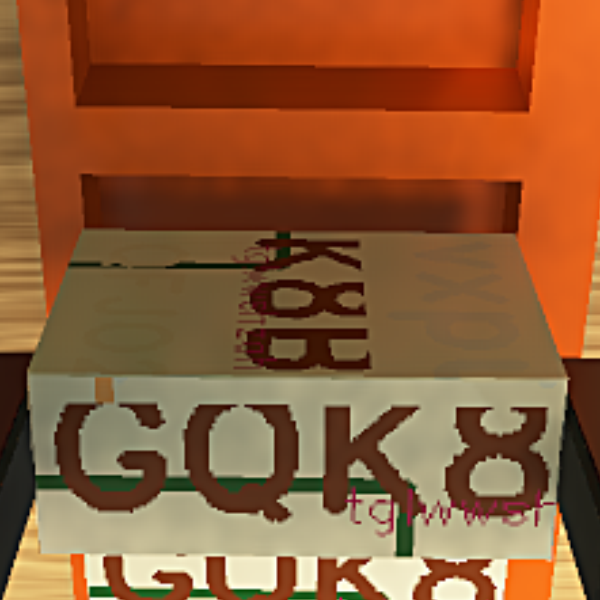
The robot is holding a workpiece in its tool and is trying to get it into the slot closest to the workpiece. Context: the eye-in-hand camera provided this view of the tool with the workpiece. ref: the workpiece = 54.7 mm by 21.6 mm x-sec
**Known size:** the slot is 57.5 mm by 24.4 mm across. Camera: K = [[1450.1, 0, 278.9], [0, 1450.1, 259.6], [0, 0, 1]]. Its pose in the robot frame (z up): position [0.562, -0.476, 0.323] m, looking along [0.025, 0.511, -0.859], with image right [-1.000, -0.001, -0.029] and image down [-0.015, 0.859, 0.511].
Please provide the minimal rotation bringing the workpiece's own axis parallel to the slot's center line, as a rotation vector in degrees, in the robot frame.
[-8, 1, 0]
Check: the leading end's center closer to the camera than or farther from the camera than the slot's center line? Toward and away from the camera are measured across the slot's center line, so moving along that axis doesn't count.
farther
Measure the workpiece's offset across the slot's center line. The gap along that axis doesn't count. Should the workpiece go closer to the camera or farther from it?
Closer
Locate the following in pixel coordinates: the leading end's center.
(297, 308)
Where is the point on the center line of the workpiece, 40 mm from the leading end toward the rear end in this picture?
(295, 468)
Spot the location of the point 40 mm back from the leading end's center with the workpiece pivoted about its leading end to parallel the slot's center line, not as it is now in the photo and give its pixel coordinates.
(290, 513)
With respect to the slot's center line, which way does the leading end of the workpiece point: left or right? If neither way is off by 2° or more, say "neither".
neither
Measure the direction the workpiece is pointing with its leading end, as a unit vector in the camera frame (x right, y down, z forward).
[0.02, -0.38, 0.92]
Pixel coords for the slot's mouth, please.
(300, 258)
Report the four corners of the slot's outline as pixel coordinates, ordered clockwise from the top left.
(80, 174), (522, 180), (507, 337), (92, 330)
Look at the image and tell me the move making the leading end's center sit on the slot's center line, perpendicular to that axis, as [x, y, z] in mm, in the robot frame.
[-0.2, -2.0, 0.0]
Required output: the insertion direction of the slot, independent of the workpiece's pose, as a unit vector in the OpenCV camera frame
[0.03, -0.51, 0.86]
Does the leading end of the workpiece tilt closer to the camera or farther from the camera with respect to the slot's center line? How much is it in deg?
farther, 8°
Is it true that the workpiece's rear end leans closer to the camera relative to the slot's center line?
yes
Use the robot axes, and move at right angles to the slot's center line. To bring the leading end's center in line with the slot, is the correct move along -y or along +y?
-y
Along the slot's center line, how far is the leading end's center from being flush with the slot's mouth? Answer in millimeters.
9.4 mm
